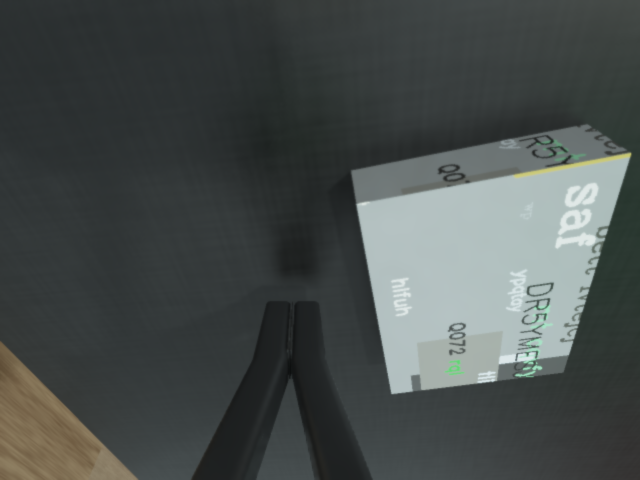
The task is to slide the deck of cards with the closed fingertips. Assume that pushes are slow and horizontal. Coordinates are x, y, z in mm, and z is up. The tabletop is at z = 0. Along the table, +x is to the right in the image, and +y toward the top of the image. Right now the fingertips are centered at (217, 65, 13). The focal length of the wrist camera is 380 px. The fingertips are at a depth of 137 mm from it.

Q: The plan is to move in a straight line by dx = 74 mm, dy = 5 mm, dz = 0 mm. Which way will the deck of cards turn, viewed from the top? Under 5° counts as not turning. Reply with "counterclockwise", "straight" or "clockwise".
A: counterclockwise

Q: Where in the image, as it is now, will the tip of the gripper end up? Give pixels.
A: (501, 303)

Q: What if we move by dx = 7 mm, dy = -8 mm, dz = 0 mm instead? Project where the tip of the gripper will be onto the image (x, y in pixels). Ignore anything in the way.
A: (312, 330)

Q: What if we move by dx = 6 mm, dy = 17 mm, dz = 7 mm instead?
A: (309, 296)

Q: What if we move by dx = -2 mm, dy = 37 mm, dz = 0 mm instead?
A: (283, 234)

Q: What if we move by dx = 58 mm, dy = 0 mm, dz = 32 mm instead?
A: (484, 397)

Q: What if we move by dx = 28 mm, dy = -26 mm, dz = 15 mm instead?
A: (369, 393)

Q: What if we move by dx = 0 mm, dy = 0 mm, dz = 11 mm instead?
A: (291, 340)
